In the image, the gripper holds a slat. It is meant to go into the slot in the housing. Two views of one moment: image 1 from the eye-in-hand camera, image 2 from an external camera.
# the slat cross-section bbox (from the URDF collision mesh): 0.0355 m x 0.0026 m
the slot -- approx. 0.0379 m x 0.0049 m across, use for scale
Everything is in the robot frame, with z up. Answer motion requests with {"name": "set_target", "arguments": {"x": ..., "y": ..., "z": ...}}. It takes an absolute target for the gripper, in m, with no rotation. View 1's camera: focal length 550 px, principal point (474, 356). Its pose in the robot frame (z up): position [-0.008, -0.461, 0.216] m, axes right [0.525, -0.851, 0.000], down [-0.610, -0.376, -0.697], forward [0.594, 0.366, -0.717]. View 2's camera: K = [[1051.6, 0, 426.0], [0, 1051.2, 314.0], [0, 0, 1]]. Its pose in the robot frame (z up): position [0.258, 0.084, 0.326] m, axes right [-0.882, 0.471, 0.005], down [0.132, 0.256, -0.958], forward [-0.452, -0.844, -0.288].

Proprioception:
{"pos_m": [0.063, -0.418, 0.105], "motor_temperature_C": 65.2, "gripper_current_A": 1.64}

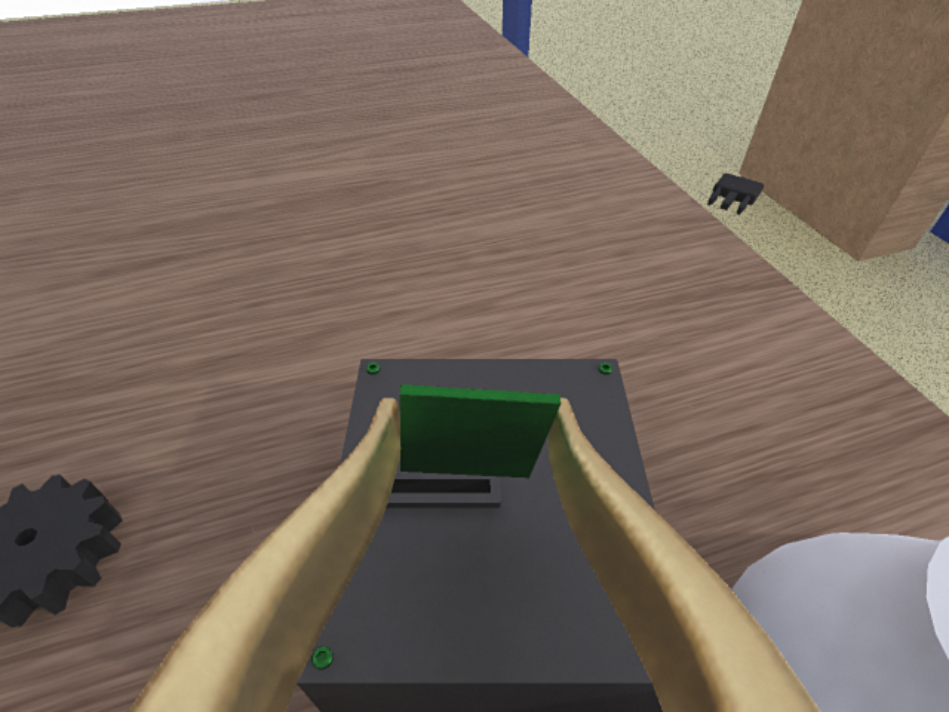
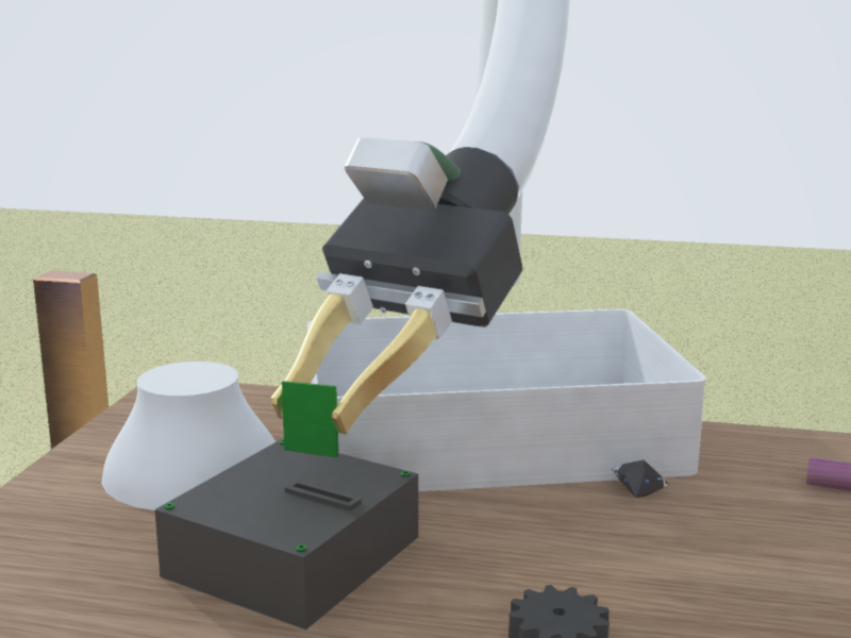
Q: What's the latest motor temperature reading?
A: 65.2 C
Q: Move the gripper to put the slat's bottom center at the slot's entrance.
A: {"name": "set_target", "arguments": {"x": 0.062, "y": -0.405, "z": 0.087}}
